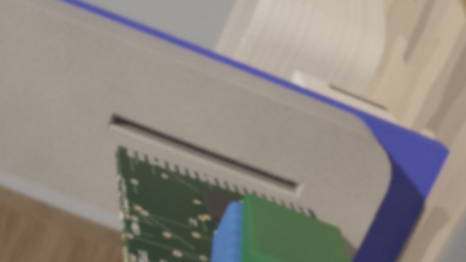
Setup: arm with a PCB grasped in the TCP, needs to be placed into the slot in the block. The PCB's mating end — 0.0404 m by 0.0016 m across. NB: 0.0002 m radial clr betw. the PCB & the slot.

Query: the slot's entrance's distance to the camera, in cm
15.1 cm
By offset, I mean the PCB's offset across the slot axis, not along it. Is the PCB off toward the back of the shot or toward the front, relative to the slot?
Toward the back
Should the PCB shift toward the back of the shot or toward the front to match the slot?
Toward the front
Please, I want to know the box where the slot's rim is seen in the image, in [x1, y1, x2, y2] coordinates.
[111, 116, 300, 194]
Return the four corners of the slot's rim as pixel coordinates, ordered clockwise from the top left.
(114, 116), (300, 186), (296, 194), (111, 125)
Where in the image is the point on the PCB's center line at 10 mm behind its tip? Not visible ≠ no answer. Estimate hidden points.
(226, 205)
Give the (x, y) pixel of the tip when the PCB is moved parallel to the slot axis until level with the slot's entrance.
(217, 161)
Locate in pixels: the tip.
(217, 182)
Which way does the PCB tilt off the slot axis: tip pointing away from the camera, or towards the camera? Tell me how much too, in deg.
Towards, 2.9 deg
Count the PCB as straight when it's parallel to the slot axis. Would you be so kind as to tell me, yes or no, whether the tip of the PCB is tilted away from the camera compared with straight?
No
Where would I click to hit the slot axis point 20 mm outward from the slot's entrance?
(204, 191)
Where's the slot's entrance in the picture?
(206, 156)
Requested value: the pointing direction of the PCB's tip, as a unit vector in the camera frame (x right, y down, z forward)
[-0.20, -0.31, 0.93]
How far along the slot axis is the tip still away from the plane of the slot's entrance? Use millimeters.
12.5 mm
